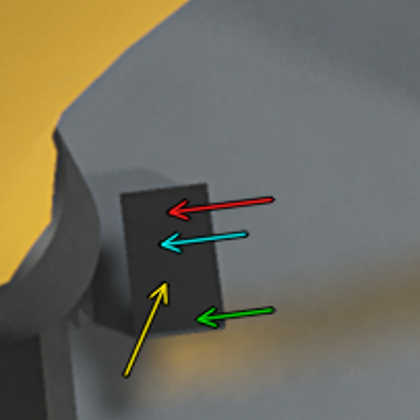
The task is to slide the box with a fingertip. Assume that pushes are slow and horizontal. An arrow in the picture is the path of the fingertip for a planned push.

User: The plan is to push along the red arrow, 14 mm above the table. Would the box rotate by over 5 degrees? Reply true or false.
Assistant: true
